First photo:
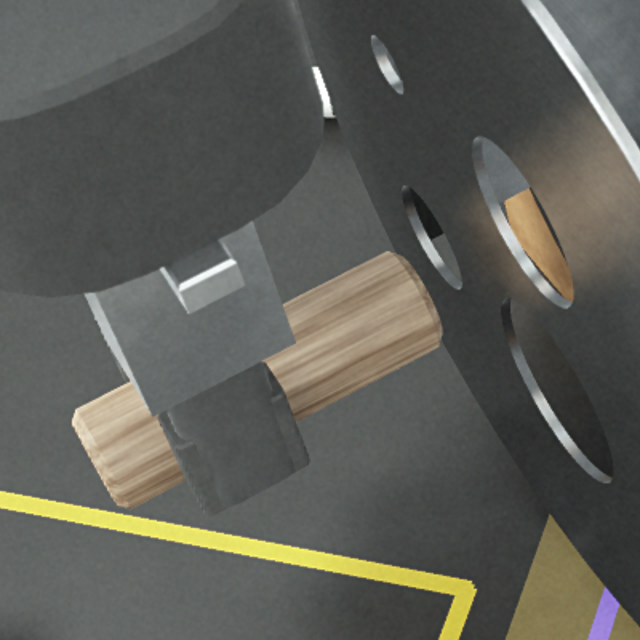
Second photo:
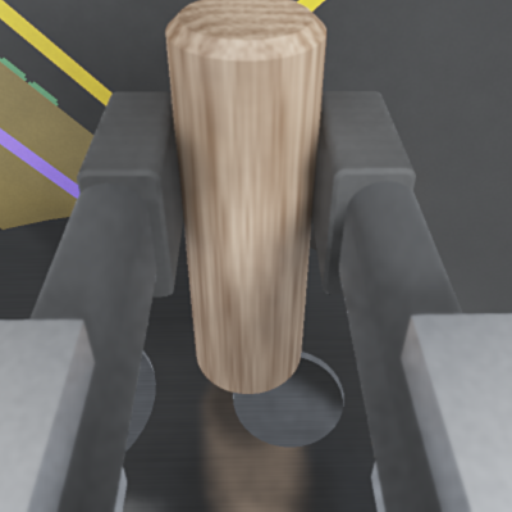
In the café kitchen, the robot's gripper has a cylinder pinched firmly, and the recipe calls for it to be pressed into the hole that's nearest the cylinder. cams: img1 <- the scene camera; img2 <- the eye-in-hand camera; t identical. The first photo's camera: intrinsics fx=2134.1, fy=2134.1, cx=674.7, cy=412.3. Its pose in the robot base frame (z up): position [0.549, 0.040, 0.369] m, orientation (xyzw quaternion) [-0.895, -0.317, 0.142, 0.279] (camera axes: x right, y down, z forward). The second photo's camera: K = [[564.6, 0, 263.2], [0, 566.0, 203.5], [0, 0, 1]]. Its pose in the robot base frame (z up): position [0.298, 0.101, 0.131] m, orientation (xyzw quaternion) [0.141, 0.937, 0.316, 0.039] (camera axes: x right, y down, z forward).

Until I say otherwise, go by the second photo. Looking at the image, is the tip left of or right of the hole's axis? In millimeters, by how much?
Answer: 7.8 mm left
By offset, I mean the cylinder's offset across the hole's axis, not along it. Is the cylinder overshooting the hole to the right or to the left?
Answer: left
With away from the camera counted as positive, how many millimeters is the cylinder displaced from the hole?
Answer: 4.1 mm
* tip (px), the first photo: (420, 295)
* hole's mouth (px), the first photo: (431, 237)
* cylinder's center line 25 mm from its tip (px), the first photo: (303, 356)
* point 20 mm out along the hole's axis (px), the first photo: (340, 286)
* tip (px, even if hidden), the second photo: (248, 354)
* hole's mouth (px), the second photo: (288, 394)
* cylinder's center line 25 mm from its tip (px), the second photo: (248, 261)
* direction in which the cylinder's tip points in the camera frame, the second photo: [-0.01, 0.80, 0.60]
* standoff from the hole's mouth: 7.8 mm
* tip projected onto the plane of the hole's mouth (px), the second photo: (249, 377)
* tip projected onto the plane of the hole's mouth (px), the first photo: (455, 276)
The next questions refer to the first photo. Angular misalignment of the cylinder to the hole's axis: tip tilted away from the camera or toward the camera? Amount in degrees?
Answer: 1° toward
